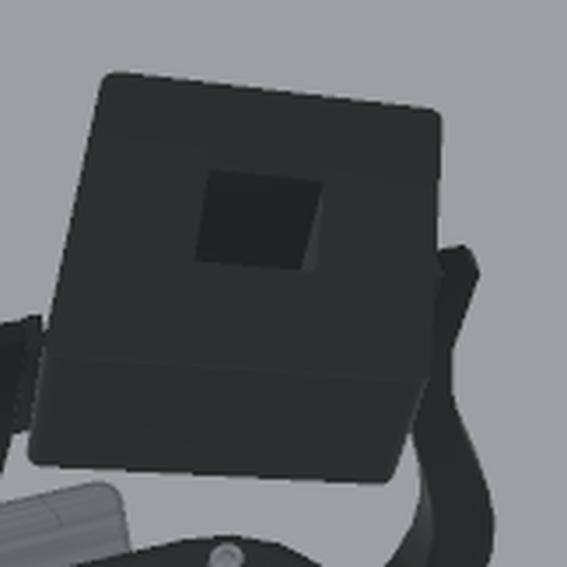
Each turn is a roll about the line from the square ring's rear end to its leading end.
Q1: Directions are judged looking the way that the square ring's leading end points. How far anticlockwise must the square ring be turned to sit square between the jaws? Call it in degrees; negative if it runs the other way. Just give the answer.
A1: -18
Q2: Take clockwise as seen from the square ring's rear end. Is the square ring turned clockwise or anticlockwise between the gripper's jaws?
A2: Anticlockwise
